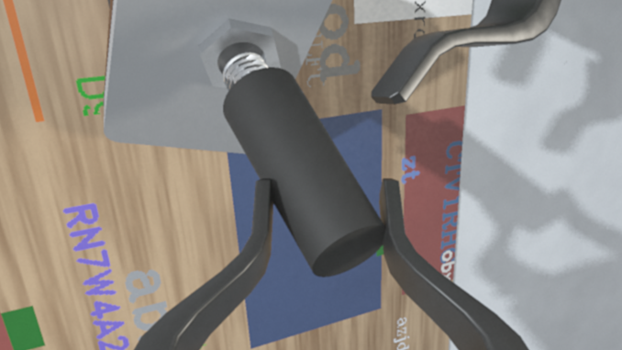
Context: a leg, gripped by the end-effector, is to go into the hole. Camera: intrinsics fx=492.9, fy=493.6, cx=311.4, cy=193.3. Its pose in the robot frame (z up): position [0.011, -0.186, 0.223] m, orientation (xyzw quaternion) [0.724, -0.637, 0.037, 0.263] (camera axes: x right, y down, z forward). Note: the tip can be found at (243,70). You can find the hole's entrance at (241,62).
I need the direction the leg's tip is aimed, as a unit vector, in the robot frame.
[0.48, 0.22, -0.85]

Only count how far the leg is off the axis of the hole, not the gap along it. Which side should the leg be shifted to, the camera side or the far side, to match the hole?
The far side, 1 mm.

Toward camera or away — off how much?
1 mm toward the camera.

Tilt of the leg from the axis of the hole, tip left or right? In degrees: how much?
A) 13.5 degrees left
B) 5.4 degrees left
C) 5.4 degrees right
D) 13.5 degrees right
A

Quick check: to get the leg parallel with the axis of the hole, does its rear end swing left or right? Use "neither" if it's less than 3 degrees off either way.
left

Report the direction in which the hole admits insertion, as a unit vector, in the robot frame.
[0.57, 0.00, -0.82]
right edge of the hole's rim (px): (265,57)
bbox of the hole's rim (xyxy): [217, 42, 265, 80]
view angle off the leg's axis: 43.9 degrees
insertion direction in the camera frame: [-0.21, -0.81, 0.54]
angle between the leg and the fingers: 25.8 degrees
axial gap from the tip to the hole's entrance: 6 mm
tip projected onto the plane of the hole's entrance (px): (241,60)
